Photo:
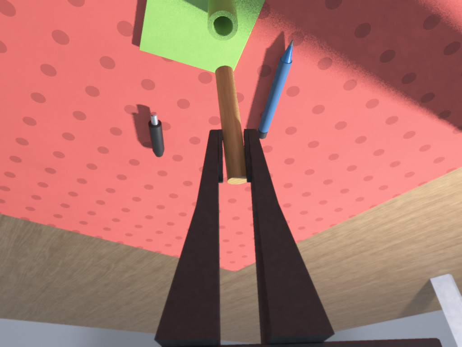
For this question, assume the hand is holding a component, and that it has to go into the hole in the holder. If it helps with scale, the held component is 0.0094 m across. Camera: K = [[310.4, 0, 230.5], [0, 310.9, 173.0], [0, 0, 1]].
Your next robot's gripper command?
Swing the component's tail end 5° left and 14° towards the camera, pivoting on its tip. Shift the component 8.8 mm towards the camera. Then slide it straight in.
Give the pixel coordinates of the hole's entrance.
(222, 26)
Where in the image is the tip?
(224, 72)
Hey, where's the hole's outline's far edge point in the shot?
(222, 35)
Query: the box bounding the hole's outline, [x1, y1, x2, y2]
[213, 16, 232, 35]
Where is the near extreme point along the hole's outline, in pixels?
(222, 16)
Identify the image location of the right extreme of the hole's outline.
(232, 26)
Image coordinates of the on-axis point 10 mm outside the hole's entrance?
(222, 36)
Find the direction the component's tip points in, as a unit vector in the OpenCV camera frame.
[-0.11, -0.92, 0.38]
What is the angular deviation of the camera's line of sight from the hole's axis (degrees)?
28°
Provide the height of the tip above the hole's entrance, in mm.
28.5 mm
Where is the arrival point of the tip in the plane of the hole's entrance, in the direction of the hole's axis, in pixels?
(223, 41)
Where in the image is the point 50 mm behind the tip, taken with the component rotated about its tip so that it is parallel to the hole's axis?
(226, 145)
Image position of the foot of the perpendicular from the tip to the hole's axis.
(223, 56)
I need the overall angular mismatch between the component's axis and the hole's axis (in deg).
15°
